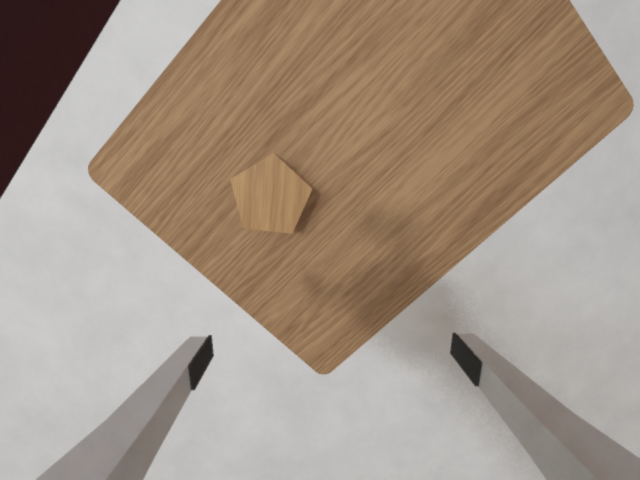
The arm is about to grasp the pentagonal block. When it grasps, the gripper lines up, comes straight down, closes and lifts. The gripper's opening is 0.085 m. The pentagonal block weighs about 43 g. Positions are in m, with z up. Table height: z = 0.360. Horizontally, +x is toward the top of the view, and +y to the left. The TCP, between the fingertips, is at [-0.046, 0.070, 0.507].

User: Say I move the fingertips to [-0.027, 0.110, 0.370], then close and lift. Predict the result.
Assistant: It's held firmly, and lifts cleanly.
